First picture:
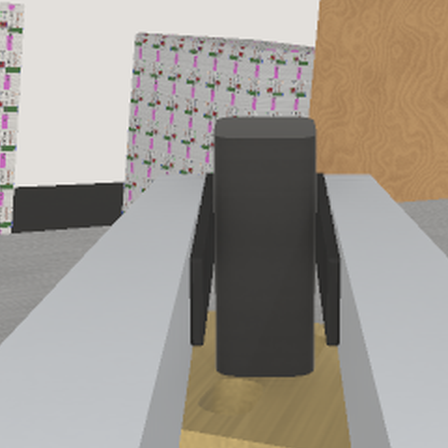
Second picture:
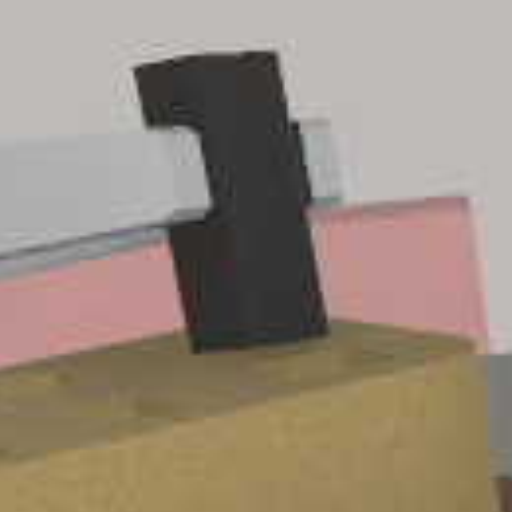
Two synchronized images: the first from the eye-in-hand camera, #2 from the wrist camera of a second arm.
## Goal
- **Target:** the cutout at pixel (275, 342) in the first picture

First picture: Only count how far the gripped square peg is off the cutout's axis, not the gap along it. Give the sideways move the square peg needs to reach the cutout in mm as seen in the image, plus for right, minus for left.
+1.3 mm
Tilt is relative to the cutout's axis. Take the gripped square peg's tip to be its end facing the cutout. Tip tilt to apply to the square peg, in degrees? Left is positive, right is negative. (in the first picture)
+5°
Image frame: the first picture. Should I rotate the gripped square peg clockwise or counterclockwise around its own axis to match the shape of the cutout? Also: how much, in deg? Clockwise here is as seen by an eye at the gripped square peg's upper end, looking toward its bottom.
13° clockwise
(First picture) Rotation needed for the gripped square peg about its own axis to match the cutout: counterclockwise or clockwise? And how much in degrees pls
13° clockwise
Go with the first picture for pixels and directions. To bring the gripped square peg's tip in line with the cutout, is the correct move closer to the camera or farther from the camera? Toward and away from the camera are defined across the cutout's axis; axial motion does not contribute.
farther
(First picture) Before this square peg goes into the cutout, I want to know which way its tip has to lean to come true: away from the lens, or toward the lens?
Toward the lens
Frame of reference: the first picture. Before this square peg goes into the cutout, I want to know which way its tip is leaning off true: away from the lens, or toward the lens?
Away from the lens
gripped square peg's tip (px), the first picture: (265, 356)
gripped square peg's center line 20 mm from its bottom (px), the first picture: (265, 220)
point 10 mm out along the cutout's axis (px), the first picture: (281, 277)
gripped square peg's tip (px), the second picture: (261, 345)
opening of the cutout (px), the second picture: (321, 363)
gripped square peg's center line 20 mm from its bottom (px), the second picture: (228, 175)
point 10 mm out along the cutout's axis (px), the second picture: (306, 278)
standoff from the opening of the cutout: 1.3 mm
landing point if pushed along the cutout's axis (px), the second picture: (263, 355)
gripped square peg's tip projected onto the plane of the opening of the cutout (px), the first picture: (264, 365)
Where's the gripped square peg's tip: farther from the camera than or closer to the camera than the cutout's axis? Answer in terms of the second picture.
farther
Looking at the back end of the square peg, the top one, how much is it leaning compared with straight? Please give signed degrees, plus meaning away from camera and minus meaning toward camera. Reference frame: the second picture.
+8°
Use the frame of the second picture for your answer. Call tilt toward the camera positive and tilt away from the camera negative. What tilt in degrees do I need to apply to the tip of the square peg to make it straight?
-8°
